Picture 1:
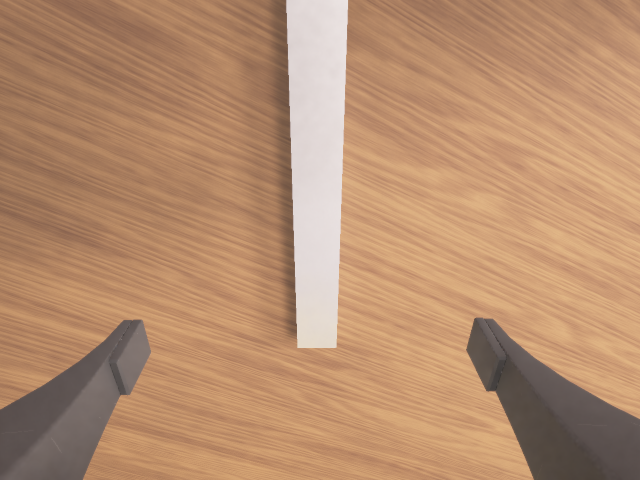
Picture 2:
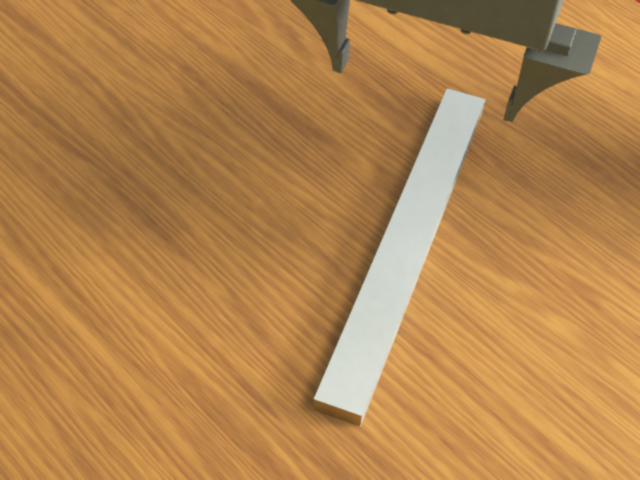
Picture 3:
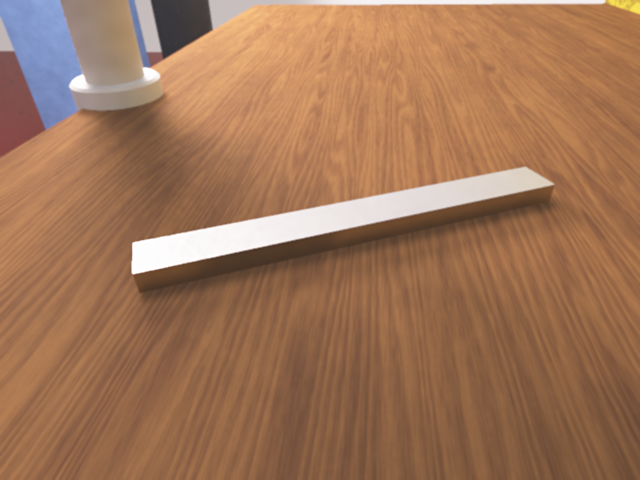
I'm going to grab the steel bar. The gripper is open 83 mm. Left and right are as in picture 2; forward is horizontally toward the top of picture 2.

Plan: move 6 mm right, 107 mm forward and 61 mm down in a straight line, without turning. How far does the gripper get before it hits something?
All the way
